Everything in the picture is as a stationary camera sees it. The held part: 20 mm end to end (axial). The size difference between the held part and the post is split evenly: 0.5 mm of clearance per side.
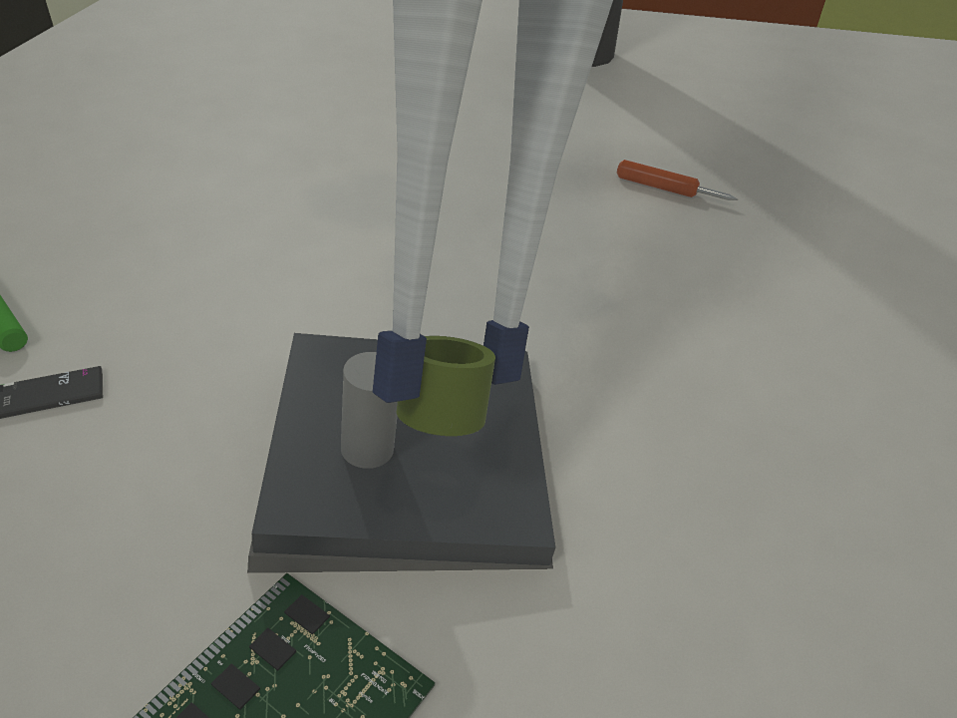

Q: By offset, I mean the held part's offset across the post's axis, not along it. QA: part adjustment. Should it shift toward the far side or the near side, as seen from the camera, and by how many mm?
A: Far side, 26 mm
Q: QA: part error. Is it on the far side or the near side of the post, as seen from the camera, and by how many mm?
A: Near side, 26 mm
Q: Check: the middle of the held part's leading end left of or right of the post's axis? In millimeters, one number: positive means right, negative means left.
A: 22
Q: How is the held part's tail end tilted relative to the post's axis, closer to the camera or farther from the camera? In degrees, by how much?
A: farther, 21.2 degrees
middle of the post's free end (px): x=372, y=370
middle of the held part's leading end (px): x=440, y=416
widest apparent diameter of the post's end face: 58 px
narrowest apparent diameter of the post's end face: 39 px
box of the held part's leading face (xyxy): [396, 398, 485, 436]
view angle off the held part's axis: 65.9 degrees
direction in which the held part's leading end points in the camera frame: [-0.14, 0.93, 0.33]
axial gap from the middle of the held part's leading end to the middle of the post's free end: 9 mm
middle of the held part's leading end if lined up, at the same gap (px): x=374, y=350
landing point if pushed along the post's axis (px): x=437, y=436
